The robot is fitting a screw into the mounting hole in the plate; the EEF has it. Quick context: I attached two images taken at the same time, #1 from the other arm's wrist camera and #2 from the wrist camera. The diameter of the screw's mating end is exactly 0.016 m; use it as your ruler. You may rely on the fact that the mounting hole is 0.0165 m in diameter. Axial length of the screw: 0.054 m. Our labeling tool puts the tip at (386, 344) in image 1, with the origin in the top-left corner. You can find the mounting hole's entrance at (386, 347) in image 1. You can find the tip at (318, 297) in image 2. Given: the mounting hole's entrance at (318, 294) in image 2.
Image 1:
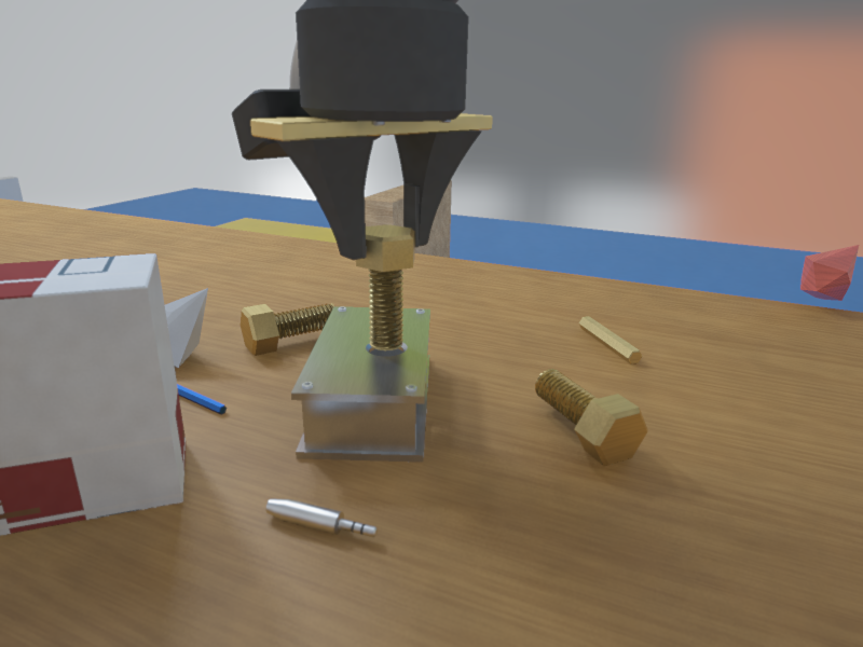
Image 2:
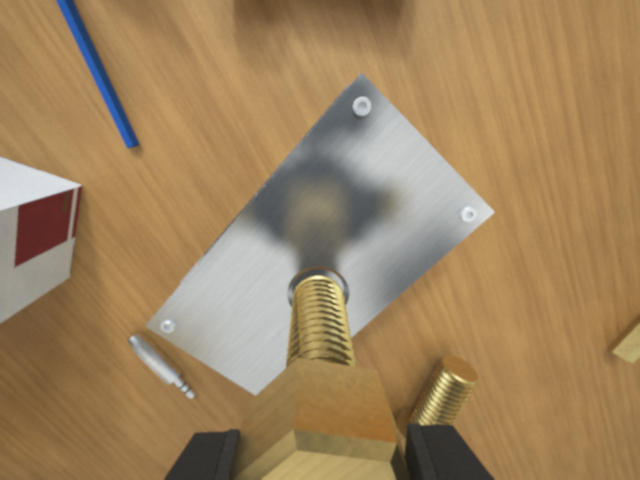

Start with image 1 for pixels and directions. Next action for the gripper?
It's lined up and straight, so guide it straight in.
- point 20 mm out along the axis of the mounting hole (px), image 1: (386, 307)
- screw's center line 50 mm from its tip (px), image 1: (385, 240)
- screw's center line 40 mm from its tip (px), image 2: (322, 415)
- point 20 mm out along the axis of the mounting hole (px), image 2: (319, 337)
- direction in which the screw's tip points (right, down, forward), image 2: [-0.02, -0.35, 0.94]
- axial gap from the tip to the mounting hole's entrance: 1.6 mm
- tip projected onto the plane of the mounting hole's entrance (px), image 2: (318, 294)
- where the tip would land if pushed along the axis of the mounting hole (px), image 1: (386, 347)
